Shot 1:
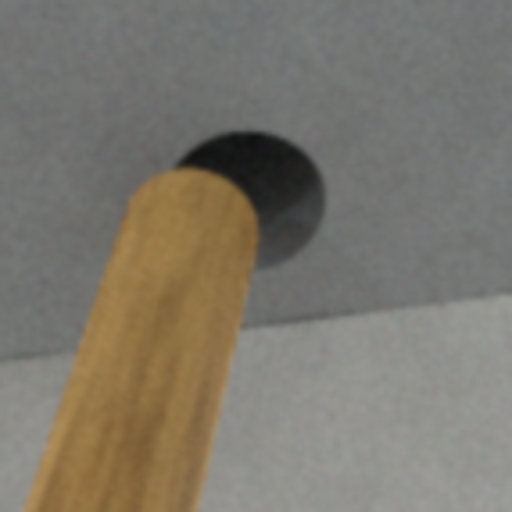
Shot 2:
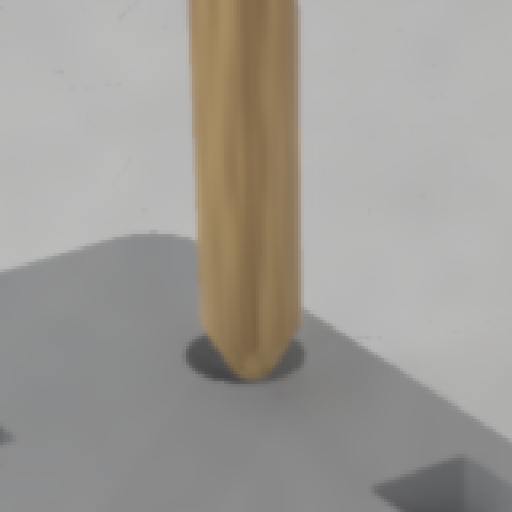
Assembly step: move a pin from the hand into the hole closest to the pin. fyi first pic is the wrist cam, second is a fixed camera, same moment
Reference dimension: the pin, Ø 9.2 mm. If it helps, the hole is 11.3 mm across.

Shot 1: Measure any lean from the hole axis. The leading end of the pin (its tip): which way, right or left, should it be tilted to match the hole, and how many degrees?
Left, 8°
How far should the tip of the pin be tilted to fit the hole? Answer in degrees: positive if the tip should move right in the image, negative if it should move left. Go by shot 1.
-8°
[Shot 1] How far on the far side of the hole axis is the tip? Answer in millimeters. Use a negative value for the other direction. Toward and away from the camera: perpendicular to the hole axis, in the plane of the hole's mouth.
-0.9
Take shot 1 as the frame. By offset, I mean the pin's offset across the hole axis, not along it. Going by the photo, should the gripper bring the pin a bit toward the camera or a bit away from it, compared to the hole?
A bit away from the camera, 0.9 mm.
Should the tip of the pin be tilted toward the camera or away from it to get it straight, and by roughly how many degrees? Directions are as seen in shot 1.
Toward the camera, 6°
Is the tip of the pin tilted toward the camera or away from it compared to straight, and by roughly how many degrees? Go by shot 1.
Away from the camera, 6°
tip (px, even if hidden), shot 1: (200, 198)
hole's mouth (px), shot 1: (244, 203)
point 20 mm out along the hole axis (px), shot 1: (256, 365)
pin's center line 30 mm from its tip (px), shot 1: (140, 411)
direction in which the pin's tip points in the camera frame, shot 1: [0.15, -0.56, 0.82]
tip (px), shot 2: (252, 365)
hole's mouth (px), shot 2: (245, 354)
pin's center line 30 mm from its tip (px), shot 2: (244, 87)
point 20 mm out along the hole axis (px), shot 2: (245, 157)
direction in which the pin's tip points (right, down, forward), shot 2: [0.07, 0.75, 0.66]
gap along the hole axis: 0.5 mm
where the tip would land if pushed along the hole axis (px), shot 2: (252, 370)
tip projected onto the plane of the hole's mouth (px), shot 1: (200, 194)
